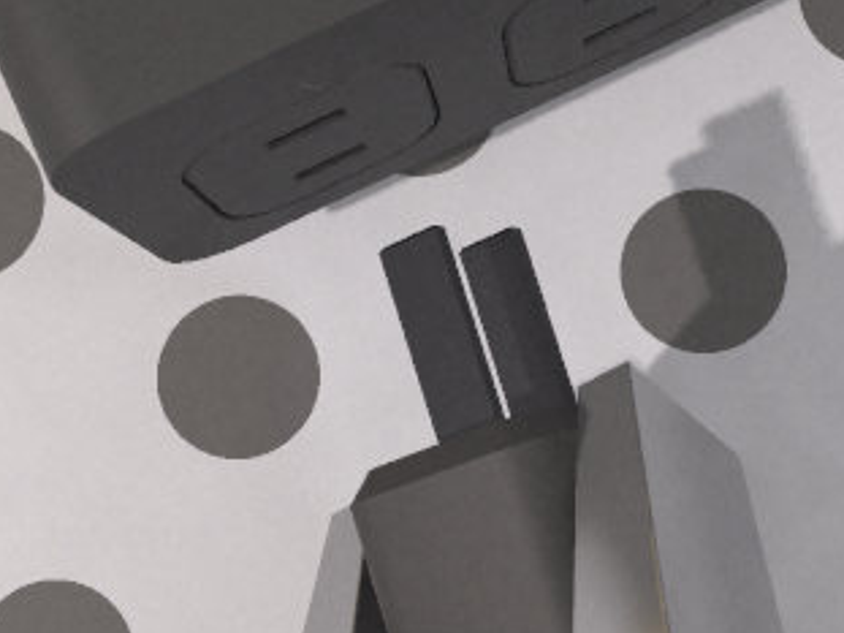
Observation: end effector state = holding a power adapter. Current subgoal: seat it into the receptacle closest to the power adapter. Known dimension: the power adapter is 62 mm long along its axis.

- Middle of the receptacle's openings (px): [318, 147]
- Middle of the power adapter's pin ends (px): [450, 237]
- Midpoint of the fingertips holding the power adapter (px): [530, 477]
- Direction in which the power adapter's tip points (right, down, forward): [-0.30, -0.95, 0.10]
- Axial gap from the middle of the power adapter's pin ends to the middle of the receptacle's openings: 12.4 mm
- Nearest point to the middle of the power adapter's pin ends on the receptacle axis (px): [375, 270]
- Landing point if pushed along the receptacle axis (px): [393, 114]
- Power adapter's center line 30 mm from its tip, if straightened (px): [594, 543]
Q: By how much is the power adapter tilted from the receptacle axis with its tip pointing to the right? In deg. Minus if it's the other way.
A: 7
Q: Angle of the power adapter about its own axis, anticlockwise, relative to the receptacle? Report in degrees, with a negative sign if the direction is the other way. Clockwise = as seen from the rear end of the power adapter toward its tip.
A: 30
